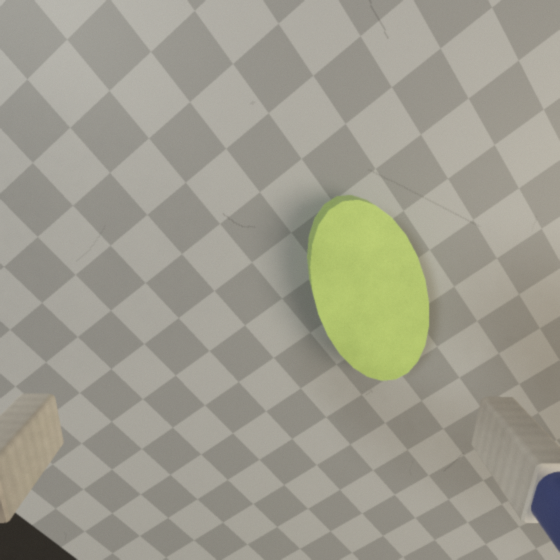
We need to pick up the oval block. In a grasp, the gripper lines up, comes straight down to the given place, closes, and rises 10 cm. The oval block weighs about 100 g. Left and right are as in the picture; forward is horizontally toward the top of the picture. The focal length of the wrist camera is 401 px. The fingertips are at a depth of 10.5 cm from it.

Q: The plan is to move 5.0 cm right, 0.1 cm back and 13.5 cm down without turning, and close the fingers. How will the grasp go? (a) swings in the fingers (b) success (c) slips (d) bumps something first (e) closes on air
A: b

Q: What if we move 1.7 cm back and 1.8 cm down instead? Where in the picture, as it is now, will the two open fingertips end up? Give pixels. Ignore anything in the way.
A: (98, 426) and (440, 428)

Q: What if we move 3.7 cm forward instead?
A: (31, 284) and (500, 289)
